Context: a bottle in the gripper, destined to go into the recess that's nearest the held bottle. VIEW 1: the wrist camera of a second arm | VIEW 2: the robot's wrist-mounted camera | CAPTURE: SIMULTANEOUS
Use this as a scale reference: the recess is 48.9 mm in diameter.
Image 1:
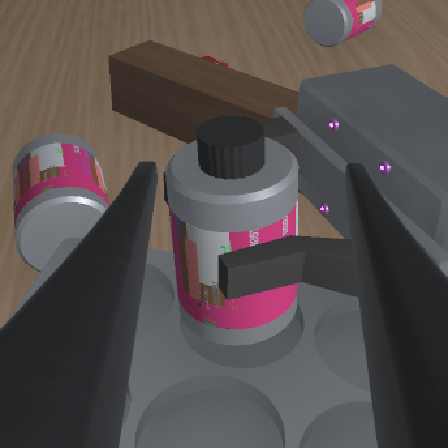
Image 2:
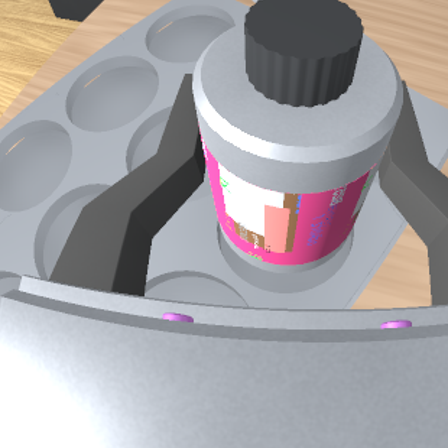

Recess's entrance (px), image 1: (242, 319)
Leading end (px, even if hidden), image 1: (238, 305)
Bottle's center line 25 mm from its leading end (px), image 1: (236, 253)
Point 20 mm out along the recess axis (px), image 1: (243, 280)
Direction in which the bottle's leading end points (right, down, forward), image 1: [0.02, 0.87, 0.48]
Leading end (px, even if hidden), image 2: (285, 211)
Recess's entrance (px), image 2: (285, 226)
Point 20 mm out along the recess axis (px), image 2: (285, 201)
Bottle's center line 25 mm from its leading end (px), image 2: (289, 171)
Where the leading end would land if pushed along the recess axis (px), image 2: (285, 221)
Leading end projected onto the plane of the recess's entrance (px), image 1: (237, 320)

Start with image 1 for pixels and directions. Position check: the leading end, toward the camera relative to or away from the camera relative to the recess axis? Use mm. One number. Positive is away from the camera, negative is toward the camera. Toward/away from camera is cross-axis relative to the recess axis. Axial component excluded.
-0.9

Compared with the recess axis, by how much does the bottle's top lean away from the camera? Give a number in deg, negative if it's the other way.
1

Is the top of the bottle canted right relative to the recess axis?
No

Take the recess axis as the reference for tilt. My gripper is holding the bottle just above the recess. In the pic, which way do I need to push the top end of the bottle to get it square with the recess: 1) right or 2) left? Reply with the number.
1

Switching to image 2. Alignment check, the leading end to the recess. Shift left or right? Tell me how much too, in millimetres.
0.0 mm
